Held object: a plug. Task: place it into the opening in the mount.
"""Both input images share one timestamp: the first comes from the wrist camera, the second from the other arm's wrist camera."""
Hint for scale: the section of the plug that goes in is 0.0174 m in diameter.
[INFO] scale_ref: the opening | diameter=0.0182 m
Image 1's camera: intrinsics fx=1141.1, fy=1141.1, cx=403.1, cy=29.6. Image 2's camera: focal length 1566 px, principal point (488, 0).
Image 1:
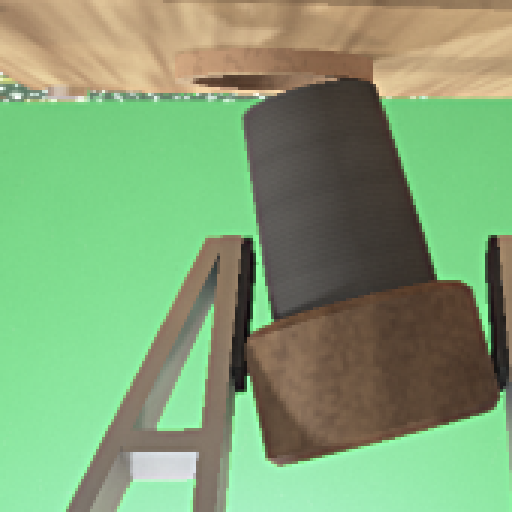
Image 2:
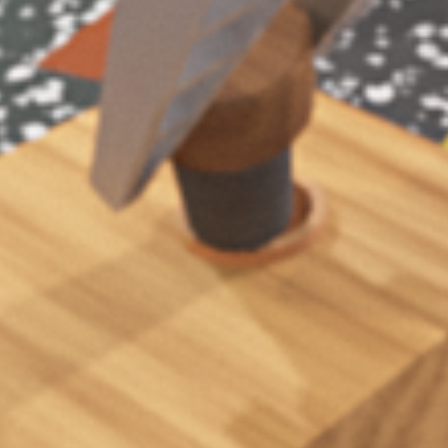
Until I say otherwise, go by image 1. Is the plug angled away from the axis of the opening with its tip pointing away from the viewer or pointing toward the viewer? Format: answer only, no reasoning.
away

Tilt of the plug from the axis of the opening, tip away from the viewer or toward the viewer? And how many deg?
away, 11°

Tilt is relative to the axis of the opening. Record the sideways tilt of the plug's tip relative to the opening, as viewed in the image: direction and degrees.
Left, 13°

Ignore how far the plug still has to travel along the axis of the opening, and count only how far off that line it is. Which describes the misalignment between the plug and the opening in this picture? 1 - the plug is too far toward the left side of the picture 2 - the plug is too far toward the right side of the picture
2

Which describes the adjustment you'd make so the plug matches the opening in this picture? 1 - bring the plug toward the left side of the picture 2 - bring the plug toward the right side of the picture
1

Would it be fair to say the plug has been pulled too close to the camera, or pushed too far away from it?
pulled

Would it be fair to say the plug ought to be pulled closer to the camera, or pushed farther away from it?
pushed
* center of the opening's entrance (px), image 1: (274, 83)
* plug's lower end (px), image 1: (310, 104)
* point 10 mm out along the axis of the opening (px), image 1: (272, 174)
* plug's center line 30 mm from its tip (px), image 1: (374, 381)
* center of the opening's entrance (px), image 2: (251, 207)
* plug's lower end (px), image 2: (239, 210)
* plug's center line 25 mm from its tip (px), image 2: (223, 92)
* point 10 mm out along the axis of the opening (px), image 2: (247, 149)
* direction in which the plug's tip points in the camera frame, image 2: [-0.03, 0.71, 0.70]
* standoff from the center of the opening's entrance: 0.24 cm
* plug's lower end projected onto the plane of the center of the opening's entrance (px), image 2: (240, 223)
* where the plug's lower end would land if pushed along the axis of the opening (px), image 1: (310, 82)

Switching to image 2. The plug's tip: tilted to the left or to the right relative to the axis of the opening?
right
